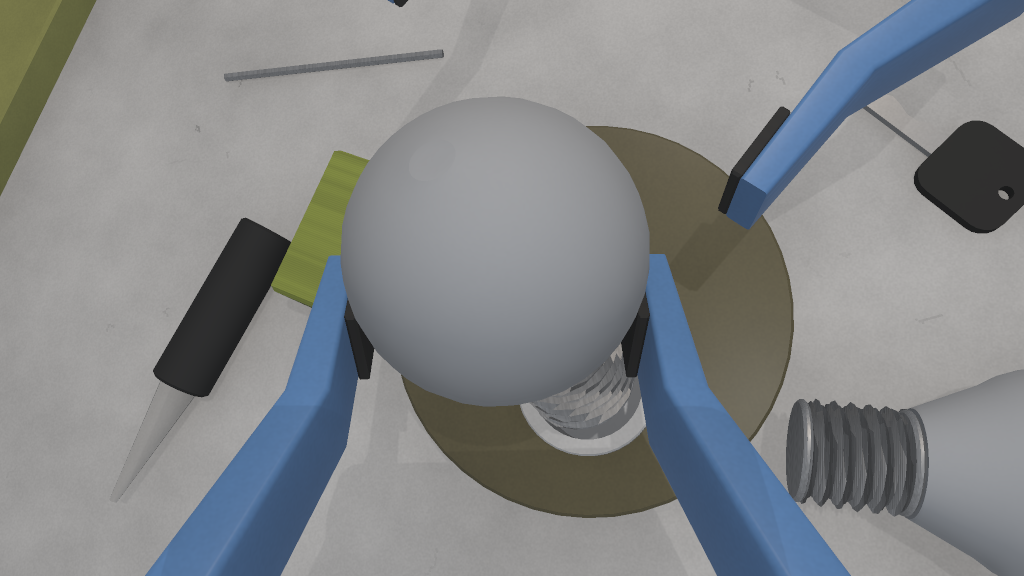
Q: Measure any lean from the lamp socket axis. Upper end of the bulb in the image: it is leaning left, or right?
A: left

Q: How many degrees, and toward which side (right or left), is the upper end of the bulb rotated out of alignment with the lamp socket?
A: 9° to the left

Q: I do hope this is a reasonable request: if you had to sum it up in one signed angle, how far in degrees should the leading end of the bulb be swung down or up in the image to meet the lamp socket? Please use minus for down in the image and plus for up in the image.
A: +16°
